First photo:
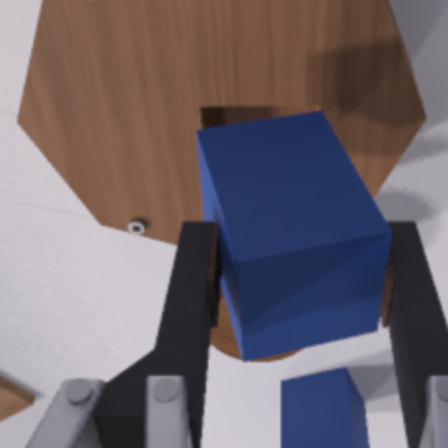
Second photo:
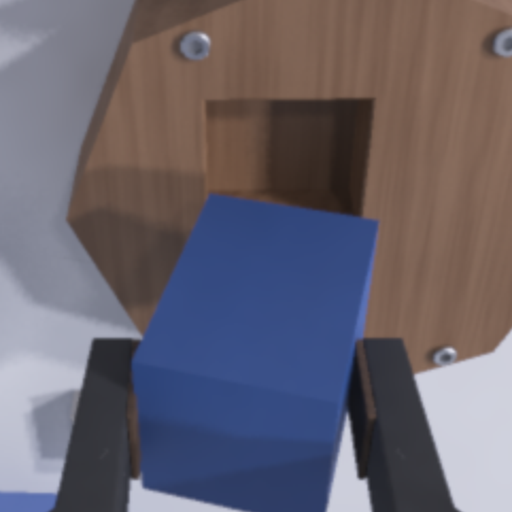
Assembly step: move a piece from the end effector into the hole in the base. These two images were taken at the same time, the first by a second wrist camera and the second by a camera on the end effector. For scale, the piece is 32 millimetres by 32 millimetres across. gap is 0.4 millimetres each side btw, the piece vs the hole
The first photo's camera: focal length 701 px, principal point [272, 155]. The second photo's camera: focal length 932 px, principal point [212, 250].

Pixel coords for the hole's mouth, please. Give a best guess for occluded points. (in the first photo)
[261, 153]
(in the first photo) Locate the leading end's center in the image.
[260, 170]
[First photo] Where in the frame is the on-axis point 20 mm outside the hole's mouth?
[260, 199]
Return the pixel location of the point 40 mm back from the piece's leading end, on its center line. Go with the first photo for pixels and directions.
[306, 282]
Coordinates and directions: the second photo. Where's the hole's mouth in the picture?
[285, 171]
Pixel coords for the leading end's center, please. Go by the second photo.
[288, 271]
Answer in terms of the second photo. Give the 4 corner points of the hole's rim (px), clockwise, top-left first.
[204, 101], [372, 100], [358, 233], [207, 235]
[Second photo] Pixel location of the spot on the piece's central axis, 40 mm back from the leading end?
[239, 425]
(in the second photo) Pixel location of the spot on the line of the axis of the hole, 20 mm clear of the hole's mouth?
[291, 229]
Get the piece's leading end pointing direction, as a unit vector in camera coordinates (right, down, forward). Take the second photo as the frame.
[0.26, -0.62, 0.74]
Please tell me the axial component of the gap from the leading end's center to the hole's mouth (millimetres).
20.0 mm
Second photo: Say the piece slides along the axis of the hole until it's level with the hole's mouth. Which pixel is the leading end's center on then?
[282, 211]
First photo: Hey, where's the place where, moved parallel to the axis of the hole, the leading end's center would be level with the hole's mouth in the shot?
[261, 124]
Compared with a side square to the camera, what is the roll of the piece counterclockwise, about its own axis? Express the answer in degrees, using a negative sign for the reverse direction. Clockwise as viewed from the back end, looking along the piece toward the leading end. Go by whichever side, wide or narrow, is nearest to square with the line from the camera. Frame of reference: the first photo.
-16
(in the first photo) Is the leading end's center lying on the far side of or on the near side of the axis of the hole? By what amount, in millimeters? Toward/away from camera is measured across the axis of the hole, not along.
near side, 10.4 mm
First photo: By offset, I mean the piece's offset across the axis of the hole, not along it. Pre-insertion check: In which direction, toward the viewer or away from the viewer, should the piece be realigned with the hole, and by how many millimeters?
Away from the viewer, 10.4 mm
